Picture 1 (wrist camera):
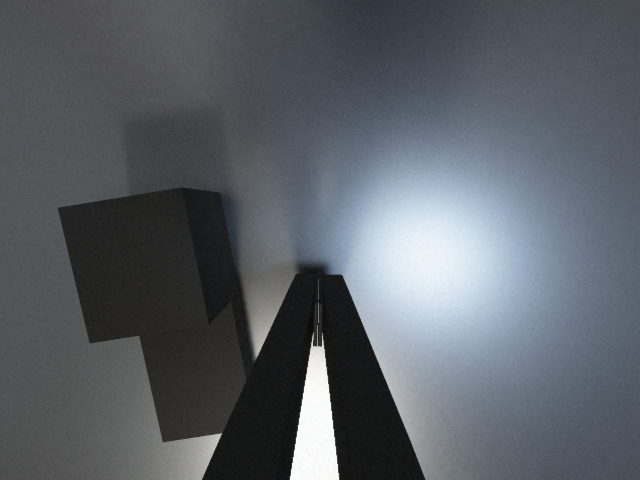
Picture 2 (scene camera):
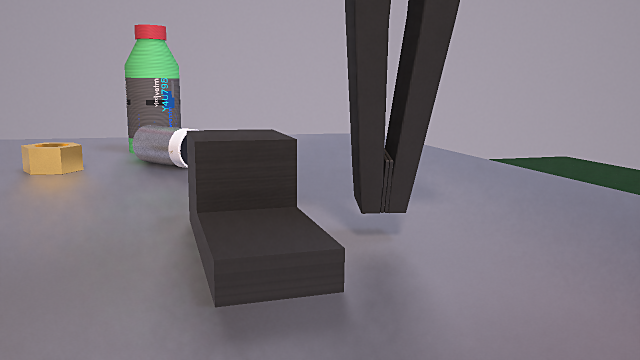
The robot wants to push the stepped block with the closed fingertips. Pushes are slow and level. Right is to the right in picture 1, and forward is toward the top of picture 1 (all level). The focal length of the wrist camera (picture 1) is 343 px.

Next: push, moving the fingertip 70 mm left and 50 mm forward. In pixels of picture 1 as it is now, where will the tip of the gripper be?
(160, 183)

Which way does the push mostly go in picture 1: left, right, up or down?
left

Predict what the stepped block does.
It slides, and turns counterclockwise by about 25° (seen from above).
